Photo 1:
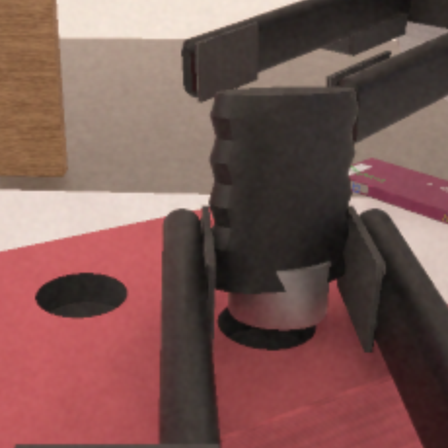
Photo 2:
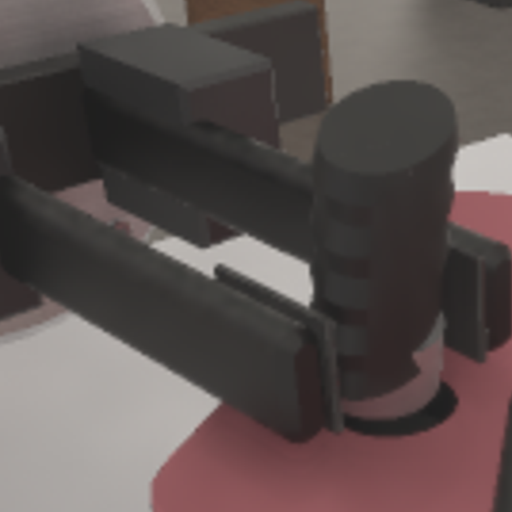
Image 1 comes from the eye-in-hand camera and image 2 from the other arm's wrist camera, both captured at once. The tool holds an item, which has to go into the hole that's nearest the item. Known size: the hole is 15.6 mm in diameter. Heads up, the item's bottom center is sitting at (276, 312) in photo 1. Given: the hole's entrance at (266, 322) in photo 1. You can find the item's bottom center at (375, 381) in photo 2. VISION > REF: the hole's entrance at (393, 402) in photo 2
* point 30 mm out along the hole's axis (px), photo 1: (279, 139)
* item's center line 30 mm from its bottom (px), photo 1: (286, 114)
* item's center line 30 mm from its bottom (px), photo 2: (387, 153)
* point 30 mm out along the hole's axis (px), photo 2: (375, 164)
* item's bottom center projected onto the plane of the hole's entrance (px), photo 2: (376, 402)
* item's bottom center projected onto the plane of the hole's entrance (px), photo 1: (275, 328)
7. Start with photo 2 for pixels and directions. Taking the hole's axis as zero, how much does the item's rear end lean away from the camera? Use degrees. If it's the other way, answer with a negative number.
-8
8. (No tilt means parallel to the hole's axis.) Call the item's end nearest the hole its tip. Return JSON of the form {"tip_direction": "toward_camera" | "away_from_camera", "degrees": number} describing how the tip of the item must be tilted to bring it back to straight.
{"tip_direction": "toward_camera", "degrees": 8}
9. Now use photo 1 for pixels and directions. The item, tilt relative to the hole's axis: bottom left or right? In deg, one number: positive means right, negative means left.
+2
